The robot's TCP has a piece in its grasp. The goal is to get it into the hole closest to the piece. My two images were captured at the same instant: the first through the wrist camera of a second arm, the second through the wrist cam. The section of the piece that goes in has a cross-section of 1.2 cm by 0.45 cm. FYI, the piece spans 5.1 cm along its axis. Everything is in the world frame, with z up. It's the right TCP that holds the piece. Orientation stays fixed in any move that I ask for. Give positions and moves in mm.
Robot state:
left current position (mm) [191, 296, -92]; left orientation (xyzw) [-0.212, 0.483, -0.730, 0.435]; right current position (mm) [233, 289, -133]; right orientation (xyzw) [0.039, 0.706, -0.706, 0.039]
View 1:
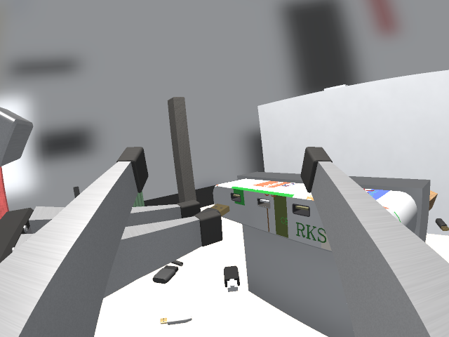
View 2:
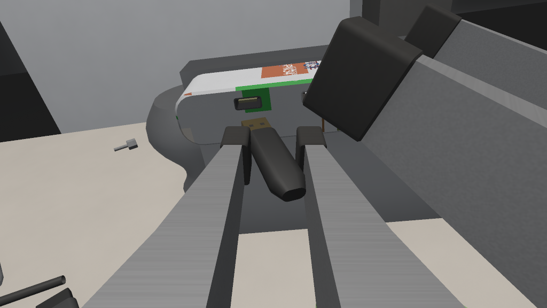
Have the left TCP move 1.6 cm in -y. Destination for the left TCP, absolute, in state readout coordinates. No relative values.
[191, 280, -92]
